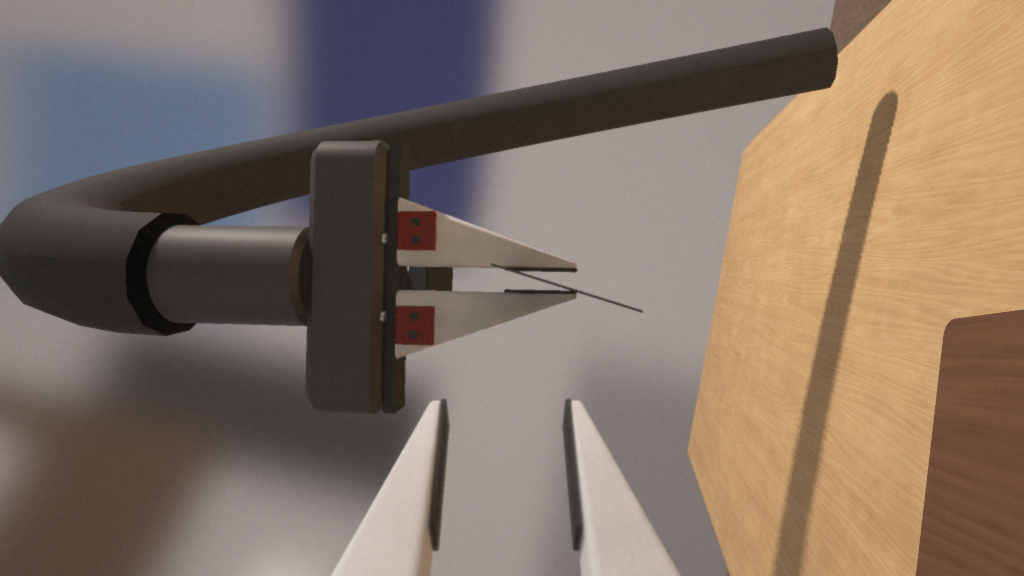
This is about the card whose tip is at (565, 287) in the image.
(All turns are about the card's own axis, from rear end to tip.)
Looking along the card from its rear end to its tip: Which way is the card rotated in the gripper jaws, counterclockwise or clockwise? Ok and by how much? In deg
16 degrees counterclockwise

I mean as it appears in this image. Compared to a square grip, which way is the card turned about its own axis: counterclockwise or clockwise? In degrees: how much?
16 degrees clockwise

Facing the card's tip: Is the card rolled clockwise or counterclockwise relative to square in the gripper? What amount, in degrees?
16 degrees clockwise
